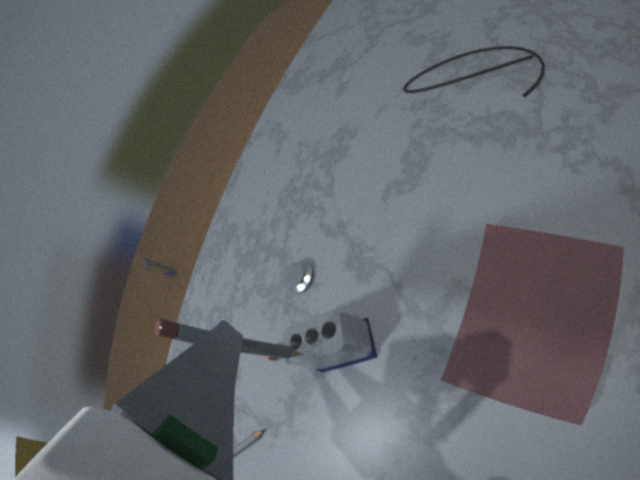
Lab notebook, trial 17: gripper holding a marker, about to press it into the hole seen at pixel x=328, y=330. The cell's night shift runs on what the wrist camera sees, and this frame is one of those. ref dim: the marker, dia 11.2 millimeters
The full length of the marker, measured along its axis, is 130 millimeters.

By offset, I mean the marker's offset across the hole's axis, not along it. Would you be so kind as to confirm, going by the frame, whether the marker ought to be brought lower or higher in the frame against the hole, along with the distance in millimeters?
Higher, 26.2 mm

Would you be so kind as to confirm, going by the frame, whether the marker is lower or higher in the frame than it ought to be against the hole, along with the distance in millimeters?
Lower, 26.2 mm

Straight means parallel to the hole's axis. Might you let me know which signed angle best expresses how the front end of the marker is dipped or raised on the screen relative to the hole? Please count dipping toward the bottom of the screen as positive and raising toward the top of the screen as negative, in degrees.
-2.6°

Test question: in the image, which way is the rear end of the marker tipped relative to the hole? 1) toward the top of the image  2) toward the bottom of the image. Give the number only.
2

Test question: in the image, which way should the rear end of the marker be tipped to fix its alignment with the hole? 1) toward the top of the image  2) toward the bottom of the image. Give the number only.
1

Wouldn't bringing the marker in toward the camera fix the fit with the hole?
Yes

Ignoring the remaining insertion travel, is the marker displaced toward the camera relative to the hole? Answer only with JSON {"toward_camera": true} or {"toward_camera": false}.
{"toward_camera": false}
